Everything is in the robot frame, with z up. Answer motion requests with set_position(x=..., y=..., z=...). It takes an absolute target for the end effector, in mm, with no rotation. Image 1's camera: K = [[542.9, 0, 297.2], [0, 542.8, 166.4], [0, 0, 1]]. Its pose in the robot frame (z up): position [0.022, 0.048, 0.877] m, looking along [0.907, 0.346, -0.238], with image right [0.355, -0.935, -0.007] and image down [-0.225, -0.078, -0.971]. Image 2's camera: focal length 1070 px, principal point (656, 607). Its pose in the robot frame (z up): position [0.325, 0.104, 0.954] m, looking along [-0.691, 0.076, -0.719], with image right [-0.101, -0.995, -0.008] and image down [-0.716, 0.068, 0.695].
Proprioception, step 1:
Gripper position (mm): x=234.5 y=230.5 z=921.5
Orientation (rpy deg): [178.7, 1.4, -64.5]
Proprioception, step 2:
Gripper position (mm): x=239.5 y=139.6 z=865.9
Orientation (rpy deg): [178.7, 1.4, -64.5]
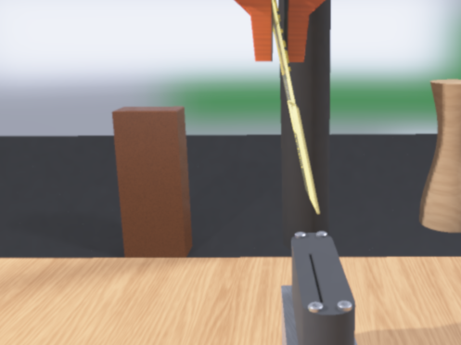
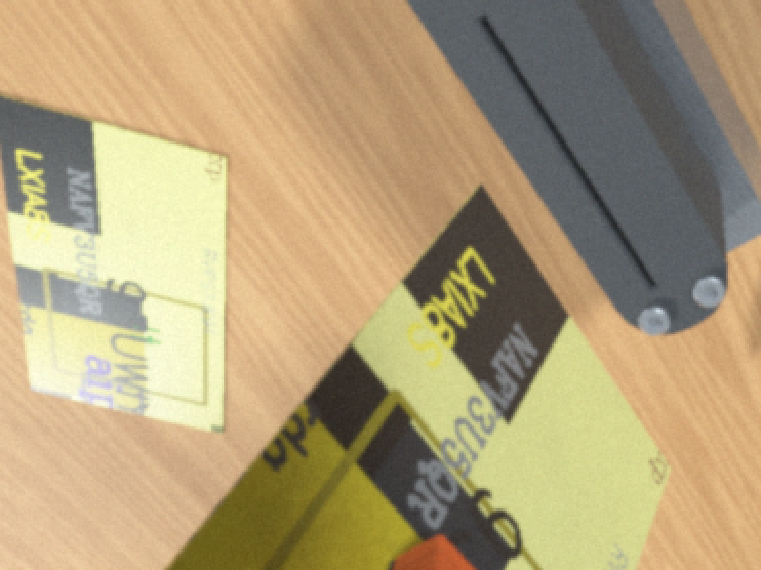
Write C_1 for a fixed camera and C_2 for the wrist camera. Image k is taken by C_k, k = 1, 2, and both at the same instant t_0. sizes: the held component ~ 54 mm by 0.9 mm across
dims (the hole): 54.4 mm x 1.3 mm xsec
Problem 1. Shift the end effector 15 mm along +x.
set_position(x=254.5, y=139.6, z=865.9)
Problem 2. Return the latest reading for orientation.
[178.7, 1.4, -64.5]
